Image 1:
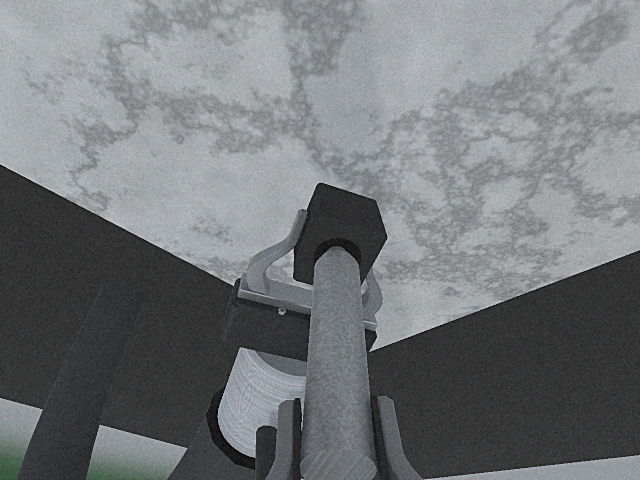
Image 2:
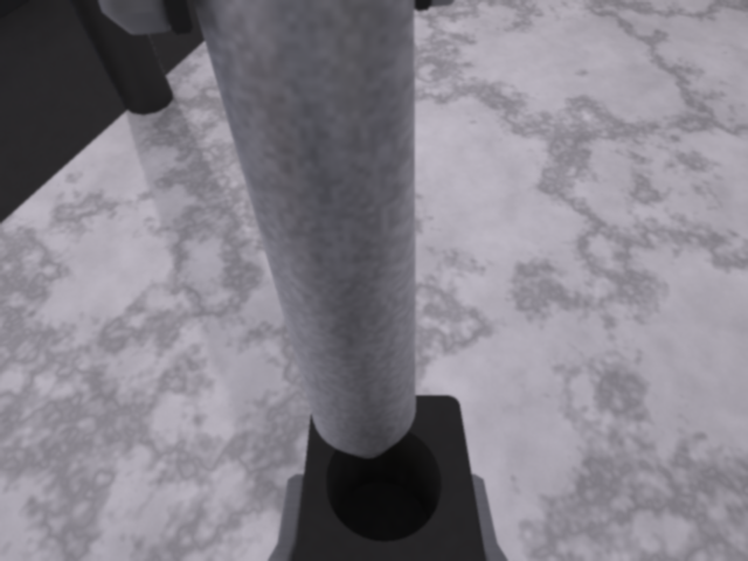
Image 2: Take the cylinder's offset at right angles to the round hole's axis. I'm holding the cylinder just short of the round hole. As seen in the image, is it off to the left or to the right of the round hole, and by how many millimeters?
To the left, 4 mm
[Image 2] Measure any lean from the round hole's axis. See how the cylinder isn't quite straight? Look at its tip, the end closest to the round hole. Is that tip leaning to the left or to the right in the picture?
Right
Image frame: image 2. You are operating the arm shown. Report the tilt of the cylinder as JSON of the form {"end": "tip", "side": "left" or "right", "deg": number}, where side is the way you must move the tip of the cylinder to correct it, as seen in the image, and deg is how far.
{"end": "tip", "side": "left", "deg": 4}
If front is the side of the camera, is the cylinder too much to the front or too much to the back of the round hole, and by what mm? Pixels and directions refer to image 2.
Too much to the back, 6 mm.
